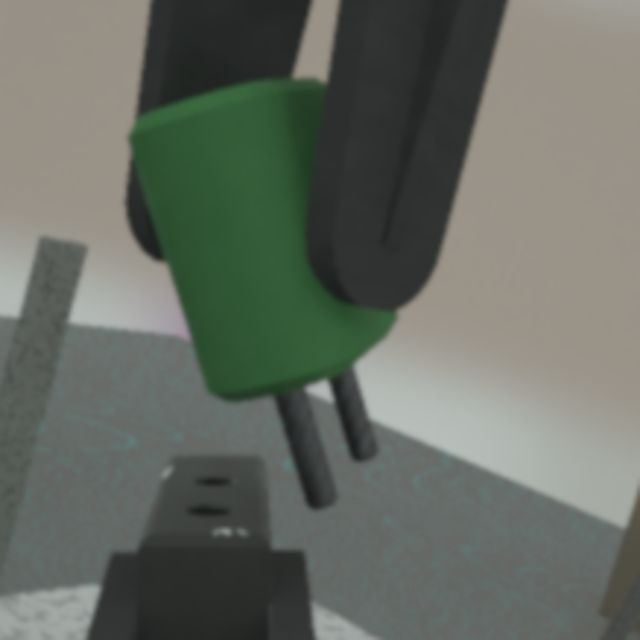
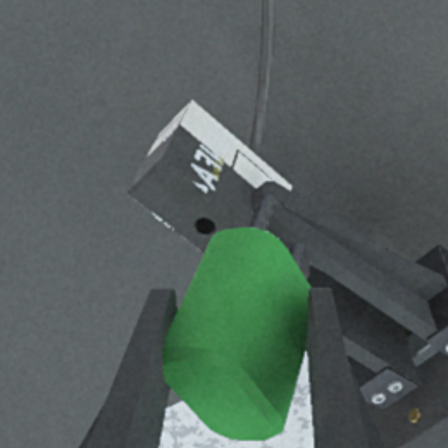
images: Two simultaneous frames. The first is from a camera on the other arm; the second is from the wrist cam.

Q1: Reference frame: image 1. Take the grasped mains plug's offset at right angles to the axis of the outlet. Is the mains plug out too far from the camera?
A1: No
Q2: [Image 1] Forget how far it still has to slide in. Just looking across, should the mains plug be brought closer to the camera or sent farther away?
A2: farther away
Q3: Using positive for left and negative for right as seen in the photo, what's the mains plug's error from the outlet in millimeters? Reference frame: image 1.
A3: -18.6 mm
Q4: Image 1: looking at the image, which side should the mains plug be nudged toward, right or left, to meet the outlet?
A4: left
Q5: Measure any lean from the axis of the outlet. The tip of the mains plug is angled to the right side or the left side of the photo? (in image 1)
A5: It is angled to the right side.
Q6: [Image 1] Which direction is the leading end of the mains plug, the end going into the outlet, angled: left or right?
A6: right
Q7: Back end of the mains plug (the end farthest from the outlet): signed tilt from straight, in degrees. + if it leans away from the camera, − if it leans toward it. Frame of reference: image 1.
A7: -3°
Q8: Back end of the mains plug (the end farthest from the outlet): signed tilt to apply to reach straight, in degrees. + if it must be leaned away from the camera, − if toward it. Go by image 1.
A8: 3°
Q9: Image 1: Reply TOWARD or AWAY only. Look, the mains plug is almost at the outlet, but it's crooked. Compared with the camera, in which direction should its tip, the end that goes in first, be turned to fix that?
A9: TOWARD
